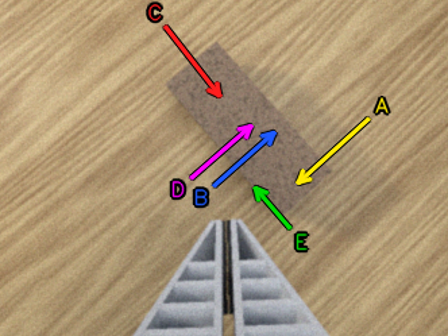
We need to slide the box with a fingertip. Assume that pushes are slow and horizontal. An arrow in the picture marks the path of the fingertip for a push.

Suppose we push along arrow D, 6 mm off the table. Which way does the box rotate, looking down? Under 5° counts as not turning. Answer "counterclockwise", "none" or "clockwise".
none
